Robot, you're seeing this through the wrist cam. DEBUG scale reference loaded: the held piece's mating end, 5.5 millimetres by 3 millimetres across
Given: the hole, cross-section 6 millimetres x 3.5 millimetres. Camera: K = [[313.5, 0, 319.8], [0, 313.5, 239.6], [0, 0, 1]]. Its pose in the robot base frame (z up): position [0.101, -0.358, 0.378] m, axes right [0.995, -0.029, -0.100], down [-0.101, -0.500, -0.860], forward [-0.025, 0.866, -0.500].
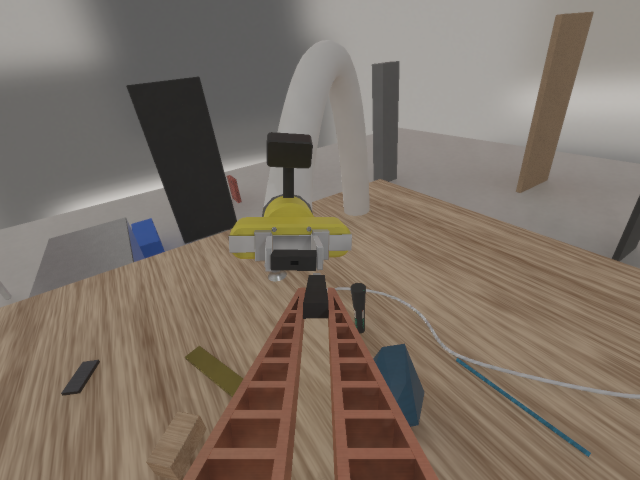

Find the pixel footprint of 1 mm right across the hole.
1.3

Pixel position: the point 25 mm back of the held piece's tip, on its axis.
(316, 283)

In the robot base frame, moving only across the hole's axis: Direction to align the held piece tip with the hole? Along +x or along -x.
-x

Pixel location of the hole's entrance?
(294, 262)

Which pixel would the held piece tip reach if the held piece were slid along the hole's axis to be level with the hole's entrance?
(317, 266)

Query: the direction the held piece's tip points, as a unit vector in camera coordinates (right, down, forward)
[0.00, -0.11, 0.99]

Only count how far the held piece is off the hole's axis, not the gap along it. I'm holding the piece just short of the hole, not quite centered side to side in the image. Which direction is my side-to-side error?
Rightward.

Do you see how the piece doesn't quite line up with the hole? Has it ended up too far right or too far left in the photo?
It's ended up too far right.

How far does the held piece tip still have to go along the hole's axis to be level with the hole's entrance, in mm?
18.5 mm

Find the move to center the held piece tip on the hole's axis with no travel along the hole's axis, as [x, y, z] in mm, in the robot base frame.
[-17.4, 1.3, 4.5]

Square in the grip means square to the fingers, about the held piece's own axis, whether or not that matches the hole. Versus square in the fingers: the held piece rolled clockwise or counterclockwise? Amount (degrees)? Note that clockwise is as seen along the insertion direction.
Hard to tell from this view: probably between 18° clockwise and 18° counterclockwise. A closer look or another angle would help.

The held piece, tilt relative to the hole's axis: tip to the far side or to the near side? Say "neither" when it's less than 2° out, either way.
far side

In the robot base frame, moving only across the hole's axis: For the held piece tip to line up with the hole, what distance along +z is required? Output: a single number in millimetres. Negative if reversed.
4.5

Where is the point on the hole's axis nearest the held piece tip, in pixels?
(292, 271)

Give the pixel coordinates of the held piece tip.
(316, 274)

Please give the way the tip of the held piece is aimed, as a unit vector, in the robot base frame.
[-0.02, 0.91, -0.40]

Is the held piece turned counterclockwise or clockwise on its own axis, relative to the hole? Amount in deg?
Can't tell exactly from this view: somewhere between 19° clockwise and 16° counterclockwise. A closer look or another angle would help.

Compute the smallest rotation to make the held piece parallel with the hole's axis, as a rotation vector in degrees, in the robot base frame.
[8, 0, -1]

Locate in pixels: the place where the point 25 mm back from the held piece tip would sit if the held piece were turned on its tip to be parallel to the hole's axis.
(316, 288)
